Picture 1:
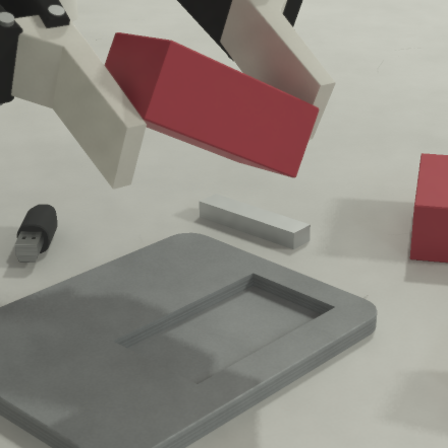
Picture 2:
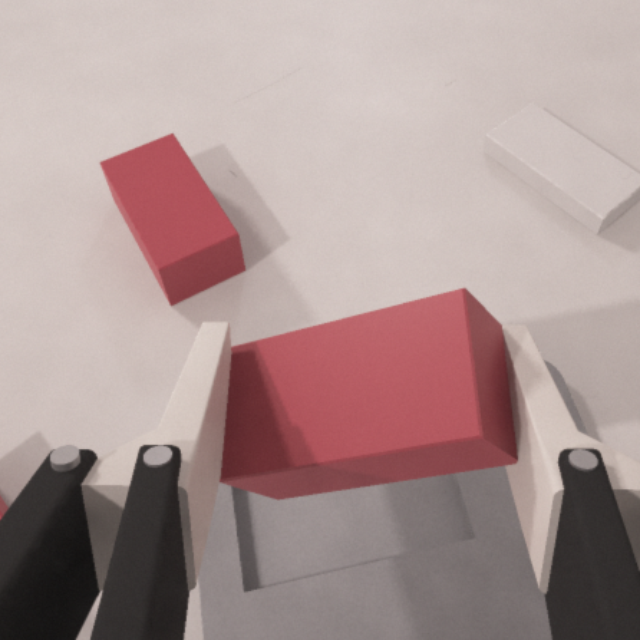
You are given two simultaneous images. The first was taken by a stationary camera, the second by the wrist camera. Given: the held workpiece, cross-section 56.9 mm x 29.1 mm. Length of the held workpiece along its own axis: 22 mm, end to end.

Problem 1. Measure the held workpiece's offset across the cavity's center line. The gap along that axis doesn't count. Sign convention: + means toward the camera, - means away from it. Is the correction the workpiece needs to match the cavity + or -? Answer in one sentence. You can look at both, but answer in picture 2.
The correction is -.
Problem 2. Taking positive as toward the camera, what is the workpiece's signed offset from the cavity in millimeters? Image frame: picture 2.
+2.6 mm
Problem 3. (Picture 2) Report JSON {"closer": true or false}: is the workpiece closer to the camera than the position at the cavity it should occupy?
{"closer": true}
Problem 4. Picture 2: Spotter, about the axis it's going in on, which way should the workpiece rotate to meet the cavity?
Counterclockwise
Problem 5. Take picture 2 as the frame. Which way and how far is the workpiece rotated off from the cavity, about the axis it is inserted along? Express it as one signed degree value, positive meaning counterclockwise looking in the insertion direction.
-13°
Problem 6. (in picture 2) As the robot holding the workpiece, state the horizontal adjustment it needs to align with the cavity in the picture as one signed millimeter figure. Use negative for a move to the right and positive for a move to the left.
+9.5 mm
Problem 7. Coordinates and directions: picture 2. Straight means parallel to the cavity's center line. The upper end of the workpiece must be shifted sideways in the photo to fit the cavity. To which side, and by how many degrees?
Right, 28°
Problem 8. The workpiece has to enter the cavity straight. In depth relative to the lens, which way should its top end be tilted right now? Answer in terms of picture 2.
Away from the lens
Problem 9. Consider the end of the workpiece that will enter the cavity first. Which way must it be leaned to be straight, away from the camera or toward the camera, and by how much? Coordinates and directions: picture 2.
Toward the camera, 10°
